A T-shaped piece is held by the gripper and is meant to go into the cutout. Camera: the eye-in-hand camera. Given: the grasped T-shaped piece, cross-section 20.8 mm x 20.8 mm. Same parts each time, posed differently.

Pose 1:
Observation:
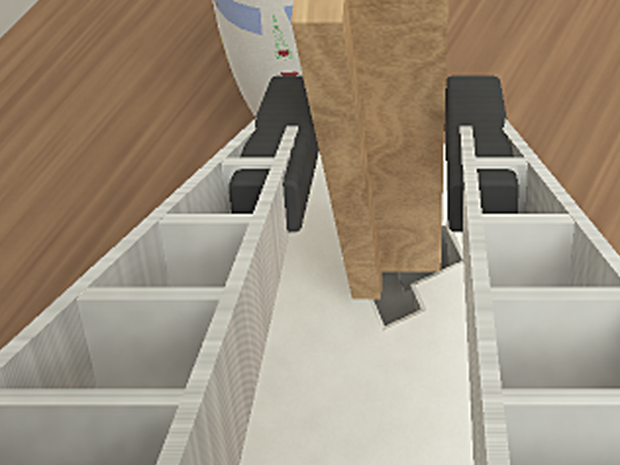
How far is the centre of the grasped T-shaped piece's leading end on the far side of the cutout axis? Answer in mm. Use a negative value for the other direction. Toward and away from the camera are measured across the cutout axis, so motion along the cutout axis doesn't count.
0
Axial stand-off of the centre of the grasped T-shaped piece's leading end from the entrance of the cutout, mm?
4 mm

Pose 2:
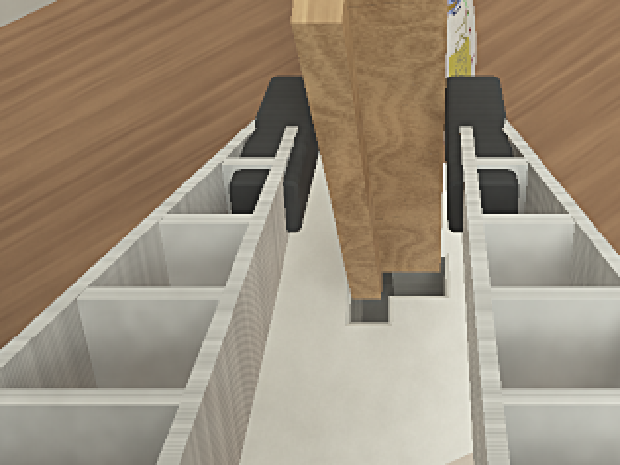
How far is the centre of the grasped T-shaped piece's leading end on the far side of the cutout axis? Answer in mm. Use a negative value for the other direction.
0
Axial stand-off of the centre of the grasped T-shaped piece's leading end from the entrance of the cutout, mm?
11 mm

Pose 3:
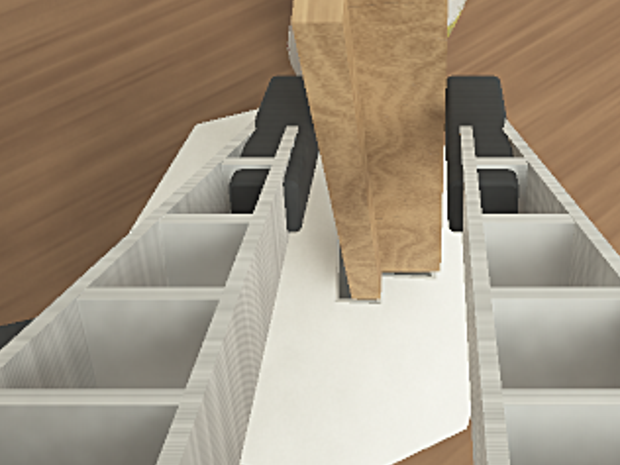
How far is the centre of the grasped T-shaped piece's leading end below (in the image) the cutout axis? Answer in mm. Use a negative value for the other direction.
3
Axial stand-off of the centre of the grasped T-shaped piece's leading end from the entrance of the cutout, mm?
7 mm

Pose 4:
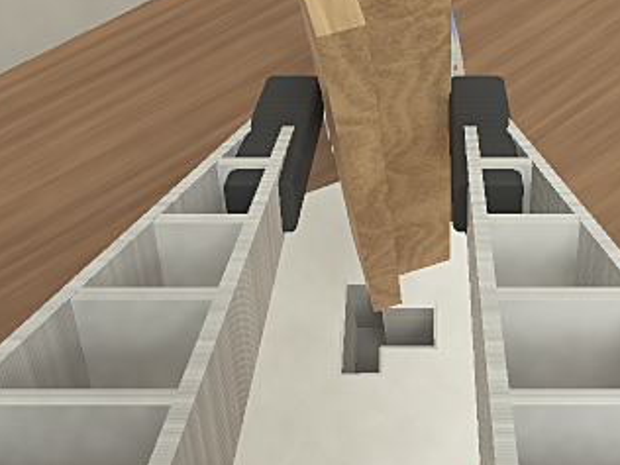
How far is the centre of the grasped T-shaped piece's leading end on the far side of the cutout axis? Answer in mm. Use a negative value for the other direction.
7
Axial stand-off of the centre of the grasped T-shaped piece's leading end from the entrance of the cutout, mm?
27 mm

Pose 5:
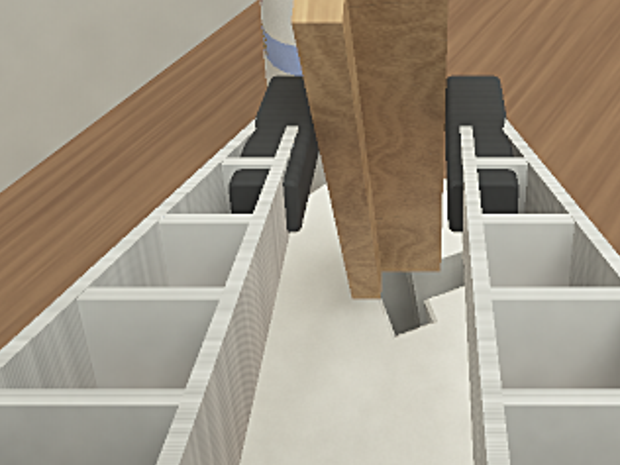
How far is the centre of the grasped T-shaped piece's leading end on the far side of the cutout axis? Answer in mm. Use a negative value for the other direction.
-1
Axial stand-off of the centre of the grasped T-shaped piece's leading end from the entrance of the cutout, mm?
12 mm

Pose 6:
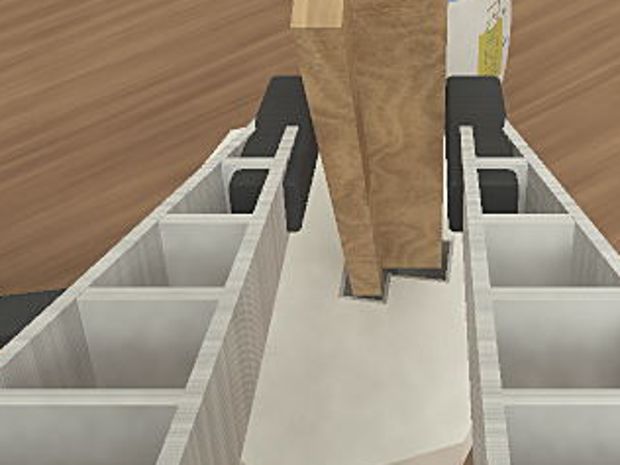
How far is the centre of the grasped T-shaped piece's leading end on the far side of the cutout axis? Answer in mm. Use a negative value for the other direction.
0
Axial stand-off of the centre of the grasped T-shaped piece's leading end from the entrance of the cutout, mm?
0 mm

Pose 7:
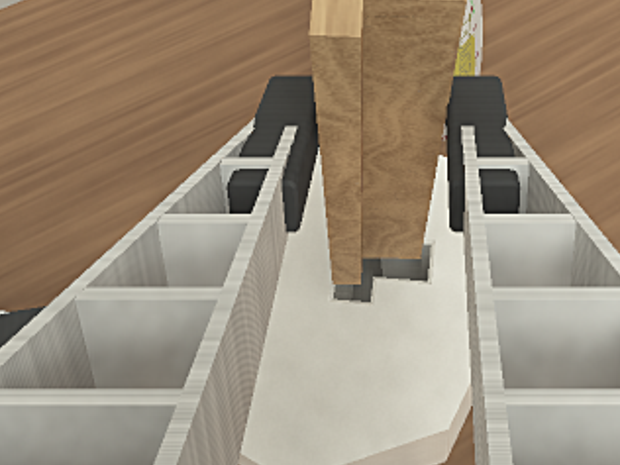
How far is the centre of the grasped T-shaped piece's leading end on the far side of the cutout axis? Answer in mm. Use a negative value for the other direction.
-3
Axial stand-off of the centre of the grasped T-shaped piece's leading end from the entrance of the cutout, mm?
15 mm

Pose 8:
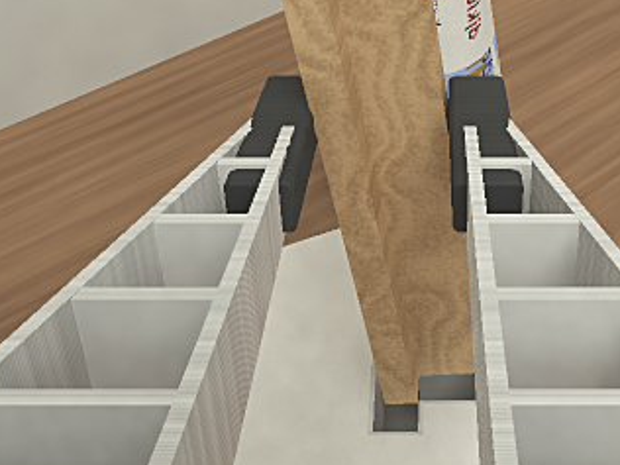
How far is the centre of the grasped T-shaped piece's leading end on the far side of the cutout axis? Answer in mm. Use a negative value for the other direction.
0
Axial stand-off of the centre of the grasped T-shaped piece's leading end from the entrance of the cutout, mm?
7 mm
